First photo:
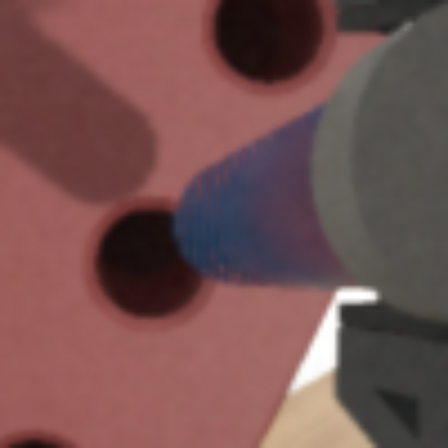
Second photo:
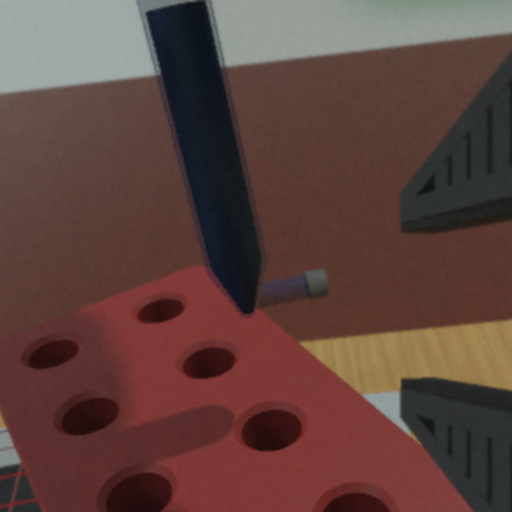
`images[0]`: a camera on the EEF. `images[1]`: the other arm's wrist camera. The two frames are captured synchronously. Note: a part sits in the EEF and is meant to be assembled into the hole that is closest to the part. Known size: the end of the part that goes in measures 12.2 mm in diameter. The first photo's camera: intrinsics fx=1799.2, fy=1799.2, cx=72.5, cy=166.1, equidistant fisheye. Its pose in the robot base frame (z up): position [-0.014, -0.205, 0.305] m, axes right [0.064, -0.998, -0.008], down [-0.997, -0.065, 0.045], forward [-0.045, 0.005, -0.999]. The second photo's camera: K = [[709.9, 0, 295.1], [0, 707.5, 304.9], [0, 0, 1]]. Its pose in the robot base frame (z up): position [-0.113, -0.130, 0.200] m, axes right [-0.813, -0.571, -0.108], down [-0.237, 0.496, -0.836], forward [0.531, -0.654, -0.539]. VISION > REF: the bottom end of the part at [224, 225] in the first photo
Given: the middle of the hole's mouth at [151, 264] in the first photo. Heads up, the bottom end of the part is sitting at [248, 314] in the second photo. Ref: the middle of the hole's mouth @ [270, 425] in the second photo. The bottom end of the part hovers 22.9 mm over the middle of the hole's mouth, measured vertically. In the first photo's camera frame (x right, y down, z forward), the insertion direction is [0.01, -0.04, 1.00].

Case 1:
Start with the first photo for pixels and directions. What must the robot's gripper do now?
Tilt the part's back end 2 degrees to the left and 6 degrees toward the bottom of the picture, pivoting on its tip. Move the part 7 mm to the left and 6 mm toward the bottom of the picture. Then push it straight in.
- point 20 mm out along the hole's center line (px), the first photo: [157, 283]
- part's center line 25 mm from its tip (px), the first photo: [256, 217]
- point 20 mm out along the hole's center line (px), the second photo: [257, 350]
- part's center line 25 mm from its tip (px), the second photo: [221, 201]
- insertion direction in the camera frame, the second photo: [0.11, 0.84, 0.54]
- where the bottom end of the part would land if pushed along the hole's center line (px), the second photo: [263, 398]
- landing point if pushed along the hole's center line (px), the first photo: [209, 209]
